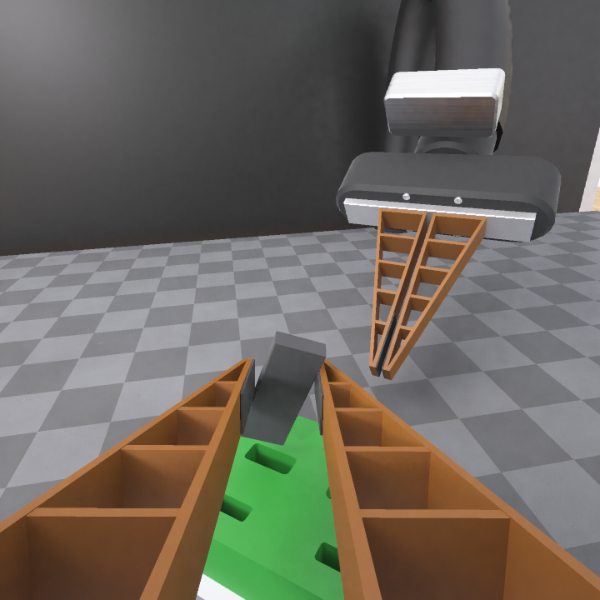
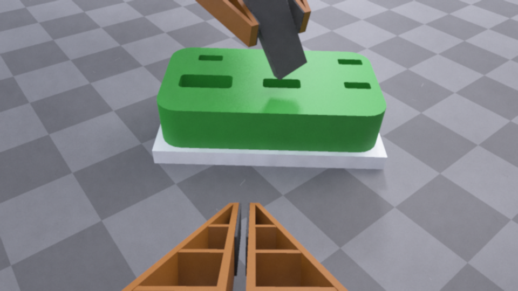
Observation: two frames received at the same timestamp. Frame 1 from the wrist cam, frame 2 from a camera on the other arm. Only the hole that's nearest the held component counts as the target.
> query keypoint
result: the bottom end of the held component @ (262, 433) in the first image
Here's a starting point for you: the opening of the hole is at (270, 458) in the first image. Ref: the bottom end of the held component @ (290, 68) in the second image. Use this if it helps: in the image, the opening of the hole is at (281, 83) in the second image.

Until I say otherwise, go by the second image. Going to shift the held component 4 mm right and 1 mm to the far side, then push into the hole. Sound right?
Not yet. That move goes the wrong way. Tilt the held component's top 22° right and 4° to the far side, pivoting on its tip. Twist it 29° clockwise, as seen from its top. Move the held component 4 mm left and 1 mm to the far side. Then slide it straight in.
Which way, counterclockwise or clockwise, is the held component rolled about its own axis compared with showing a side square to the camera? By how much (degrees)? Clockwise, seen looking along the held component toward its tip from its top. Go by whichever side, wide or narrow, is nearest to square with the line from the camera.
21° counterclockwise
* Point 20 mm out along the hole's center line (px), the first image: (267, 419)
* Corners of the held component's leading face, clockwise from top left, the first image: (241, 422), (284, 431), (283, 445), (239, 436)
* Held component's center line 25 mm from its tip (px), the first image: (279, 393)
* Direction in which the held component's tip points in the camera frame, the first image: [-0.31, 0.79, 0.53]
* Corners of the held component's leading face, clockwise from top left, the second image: (273, 75), (301, 58), (307, 62), (279, 80)
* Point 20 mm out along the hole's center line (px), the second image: (284, 50)
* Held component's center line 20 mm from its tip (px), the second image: (278, 37)
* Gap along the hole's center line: 10 mm
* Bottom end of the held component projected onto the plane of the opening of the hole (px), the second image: (289, 84)
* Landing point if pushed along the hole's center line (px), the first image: (264, 452)
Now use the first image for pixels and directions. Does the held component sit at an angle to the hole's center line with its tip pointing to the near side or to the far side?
Far side
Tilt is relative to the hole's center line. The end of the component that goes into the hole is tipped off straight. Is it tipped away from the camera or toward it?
away
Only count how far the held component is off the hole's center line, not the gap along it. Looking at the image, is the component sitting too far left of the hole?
Yes
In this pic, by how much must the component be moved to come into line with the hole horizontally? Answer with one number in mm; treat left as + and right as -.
-2 mm
